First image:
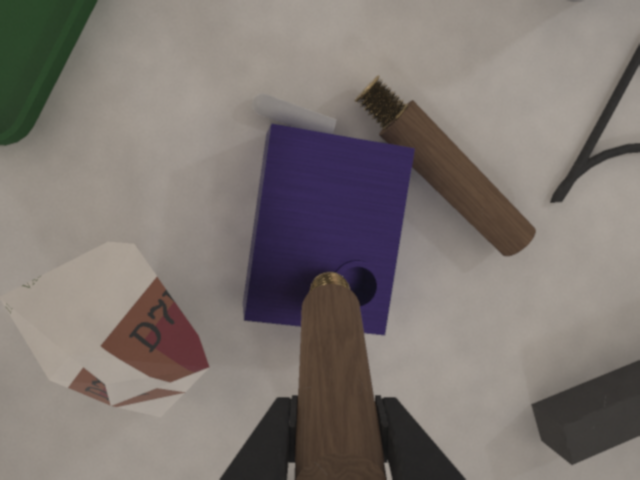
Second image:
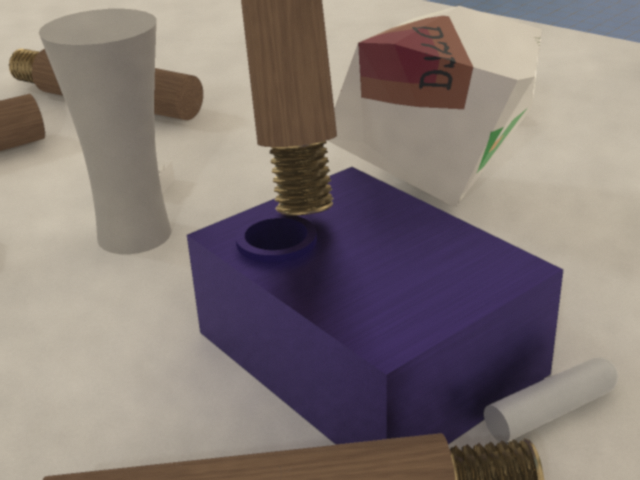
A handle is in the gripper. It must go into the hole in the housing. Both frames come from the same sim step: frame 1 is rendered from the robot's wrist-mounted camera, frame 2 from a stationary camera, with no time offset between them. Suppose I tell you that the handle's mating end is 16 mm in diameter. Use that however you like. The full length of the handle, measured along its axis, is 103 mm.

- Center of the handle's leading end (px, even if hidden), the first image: (329, 289)
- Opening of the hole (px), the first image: (357, 286)
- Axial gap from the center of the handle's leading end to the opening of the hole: 2.2 mm
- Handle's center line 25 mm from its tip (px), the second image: (294, 116)
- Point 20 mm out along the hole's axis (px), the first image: (370, 296)
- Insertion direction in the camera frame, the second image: [0.04, 0.86, 0.52]

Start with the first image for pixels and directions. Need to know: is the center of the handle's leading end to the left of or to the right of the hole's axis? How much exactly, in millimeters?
11.8 mm left
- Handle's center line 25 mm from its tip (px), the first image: (331, 318)
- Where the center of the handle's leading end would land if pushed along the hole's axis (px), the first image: (328, 288)

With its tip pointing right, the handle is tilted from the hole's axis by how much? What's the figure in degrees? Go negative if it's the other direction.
9

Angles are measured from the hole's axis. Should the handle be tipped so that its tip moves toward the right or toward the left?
Its tip should move toward the left.
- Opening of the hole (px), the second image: (275, 233)
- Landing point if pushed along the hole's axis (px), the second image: (305, 215)

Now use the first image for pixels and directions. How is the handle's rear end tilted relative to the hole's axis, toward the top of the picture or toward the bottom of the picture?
Down

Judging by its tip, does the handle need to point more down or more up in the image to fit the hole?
down
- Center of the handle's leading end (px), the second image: (305, 208)
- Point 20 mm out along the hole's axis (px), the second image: (270, 165)

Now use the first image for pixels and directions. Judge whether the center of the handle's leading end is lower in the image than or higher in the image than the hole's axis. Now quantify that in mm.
0.4 mm lower
